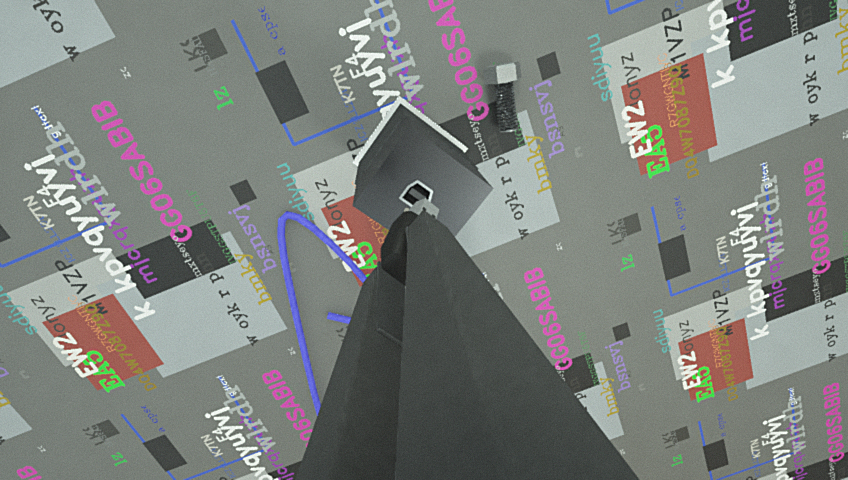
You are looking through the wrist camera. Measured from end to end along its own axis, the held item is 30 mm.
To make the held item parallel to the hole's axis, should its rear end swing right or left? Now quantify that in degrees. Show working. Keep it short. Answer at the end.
Tip at [425, 210]
30 mm back along its center line: [402, 269]
If it were straight, that would be at [435, 246]
The difference has a component of 38.4 px left
At about 3.91 px/mm, that's 38.4 / 3.91 = 9.8 mm
Its rear end leans asin(9.8 / 30) = 19° that way, so its tip points right
=> right, 19°

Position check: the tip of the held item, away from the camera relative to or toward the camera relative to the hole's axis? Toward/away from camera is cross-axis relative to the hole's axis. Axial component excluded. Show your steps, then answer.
Tip at [425, 210], hole at [417, 195]
Gap along the axis ≈ 25.7 mm
Pushed straight in, it lands at [418, 189]
Its miss has a component of 6.1 px toward the camera
Scale that way ≈ 2.68 px/mm
Offset = 6.1 / 2.68 = 2.3 mm
=> toward

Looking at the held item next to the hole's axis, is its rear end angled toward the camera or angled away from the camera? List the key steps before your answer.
Tip at [425, 210]
30 mm back along its center line: [402, 269]
If it were straight, that would be at [435, 246]
The difference has a component of 16.0 px away from the camera
At about 3.59 px/mm, that's 16.0 / 3.59 = 4.5 mm
Its rear end leans asin(4.5 / 30) = 9° that way, so its tip points toward the camera
=> away

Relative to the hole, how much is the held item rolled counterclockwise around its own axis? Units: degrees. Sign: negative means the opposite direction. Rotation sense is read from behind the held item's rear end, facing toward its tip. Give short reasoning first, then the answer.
Across its tip, its midline runs from [415, 202] to [435, 218]
Matched to the hole, that would run from [415, 203] to [435, 218]
So it's rolled about 2° clockwise
=> -2
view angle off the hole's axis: 16°
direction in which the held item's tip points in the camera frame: [0.20, -0.55, 0.81]
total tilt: 21°
